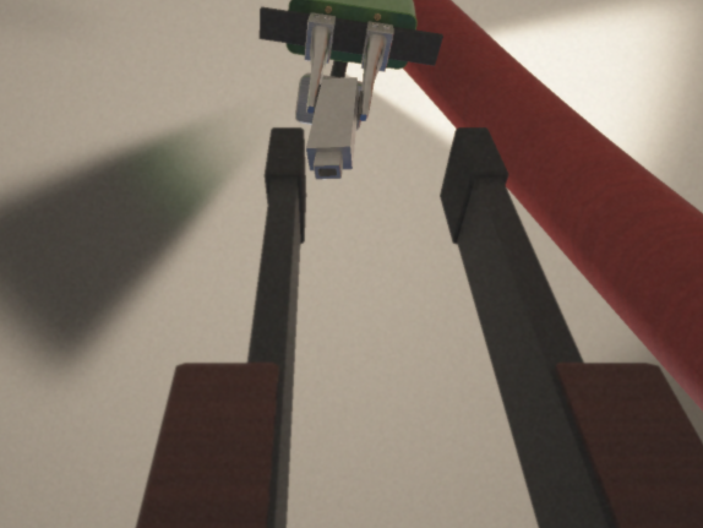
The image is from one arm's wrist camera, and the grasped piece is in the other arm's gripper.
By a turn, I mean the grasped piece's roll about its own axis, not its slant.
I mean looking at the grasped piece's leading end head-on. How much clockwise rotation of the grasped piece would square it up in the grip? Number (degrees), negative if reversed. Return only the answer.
13
